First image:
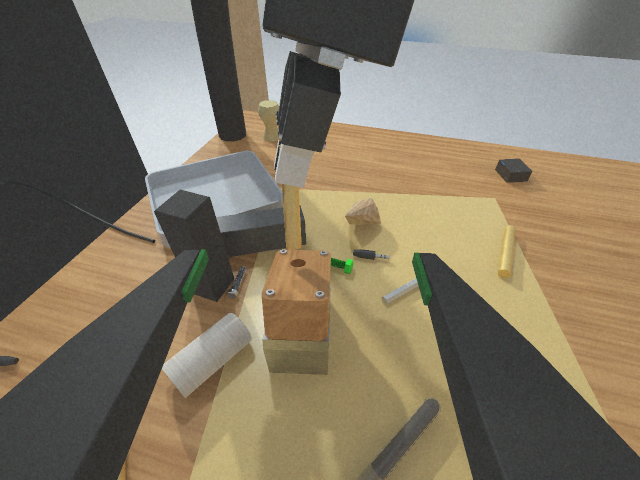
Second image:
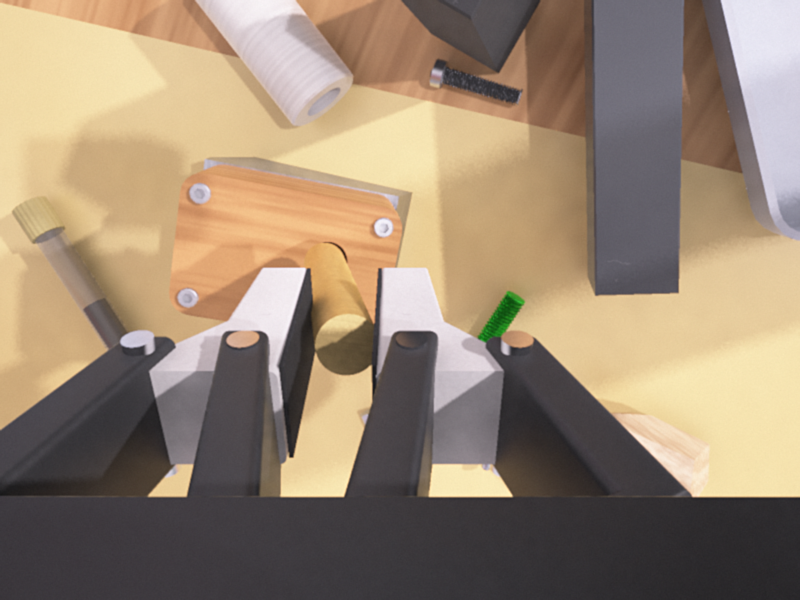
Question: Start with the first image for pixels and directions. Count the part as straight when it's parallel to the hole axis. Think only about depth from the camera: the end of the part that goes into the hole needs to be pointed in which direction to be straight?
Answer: Away from the camera
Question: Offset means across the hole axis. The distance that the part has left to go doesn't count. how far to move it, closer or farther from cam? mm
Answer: farther, 0.7 mm
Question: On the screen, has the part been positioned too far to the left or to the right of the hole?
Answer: It has been positioned too far to the left.
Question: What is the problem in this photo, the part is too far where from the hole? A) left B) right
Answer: A
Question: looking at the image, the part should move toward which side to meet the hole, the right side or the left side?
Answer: the right side
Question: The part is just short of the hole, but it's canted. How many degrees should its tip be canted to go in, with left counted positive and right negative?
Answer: +2°
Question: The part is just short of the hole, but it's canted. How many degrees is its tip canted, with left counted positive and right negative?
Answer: -2°
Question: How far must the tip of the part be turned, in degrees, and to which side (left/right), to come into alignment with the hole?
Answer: 2 degrees, left
